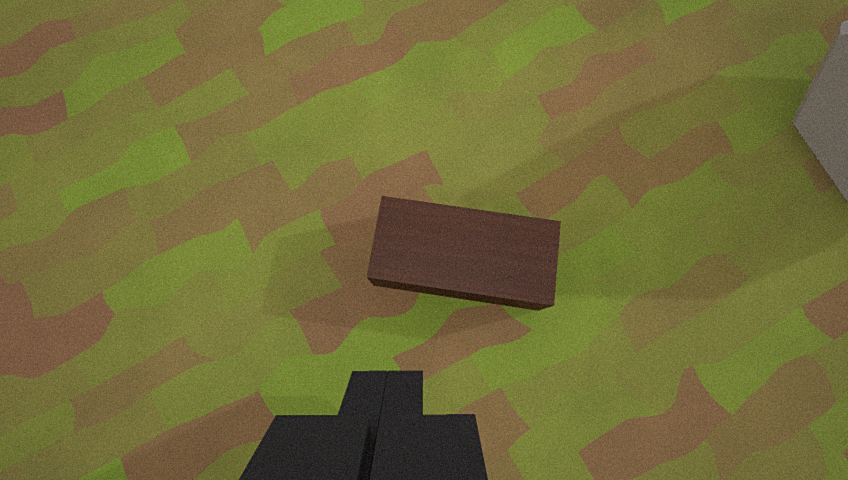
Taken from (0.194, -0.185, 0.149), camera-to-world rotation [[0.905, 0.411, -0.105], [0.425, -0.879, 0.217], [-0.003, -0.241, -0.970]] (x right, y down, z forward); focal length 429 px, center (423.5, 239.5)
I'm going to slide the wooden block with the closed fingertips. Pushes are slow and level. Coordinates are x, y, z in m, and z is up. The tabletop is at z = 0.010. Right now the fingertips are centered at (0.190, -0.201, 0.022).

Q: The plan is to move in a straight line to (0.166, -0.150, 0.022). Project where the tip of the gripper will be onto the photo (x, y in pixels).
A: (392, 203)

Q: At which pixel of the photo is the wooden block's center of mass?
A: (462, 255)

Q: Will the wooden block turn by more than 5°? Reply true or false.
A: true
